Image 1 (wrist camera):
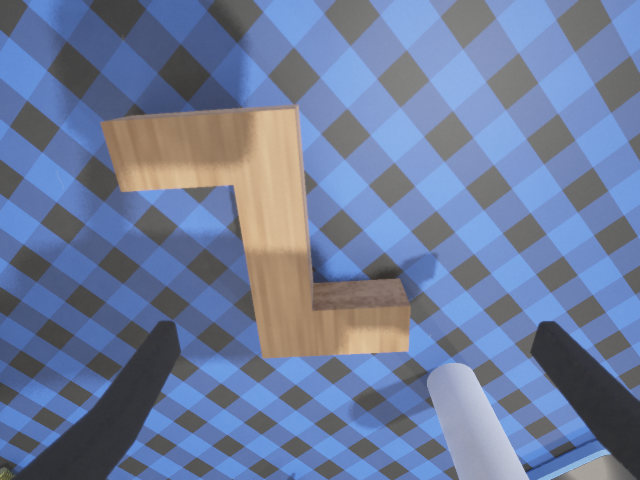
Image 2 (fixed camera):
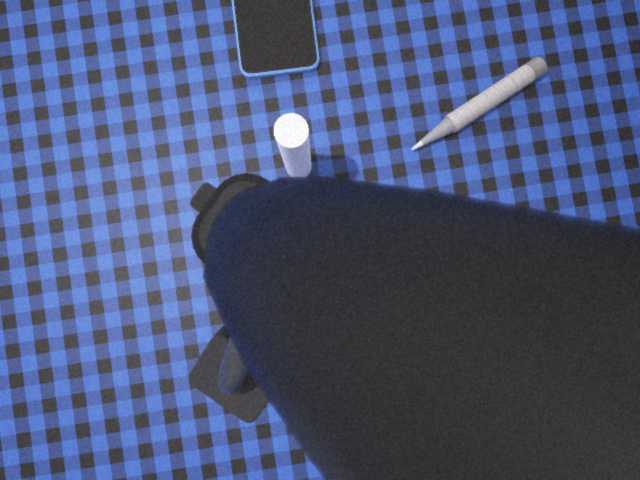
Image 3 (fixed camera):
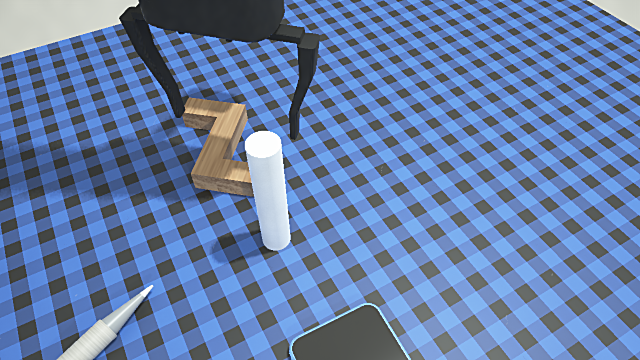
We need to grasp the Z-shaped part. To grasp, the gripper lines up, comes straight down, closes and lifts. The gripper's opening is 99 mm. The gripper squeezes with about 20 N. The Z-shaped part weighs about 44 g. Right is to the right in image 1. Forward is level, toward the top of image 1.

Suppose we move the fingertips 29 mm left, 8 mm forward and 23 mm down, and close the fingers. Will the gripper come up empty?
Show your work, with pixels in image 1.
Open fingertips: [110, 271] and [414, 272]
Their height above the table: 30 mm
Way in: clear.
Between the pads: nothing. They close 10 mm short of it.
Answer: Yes

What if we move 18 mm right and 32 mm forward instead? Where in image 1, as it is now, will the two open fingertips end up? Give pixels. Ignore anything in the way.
[229, 231] and [639, 232]

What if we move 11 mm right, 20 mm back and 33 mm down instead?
[246, 322] and [503, 322]

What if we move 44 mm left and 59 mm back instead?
[79, 474] and [365, 475]
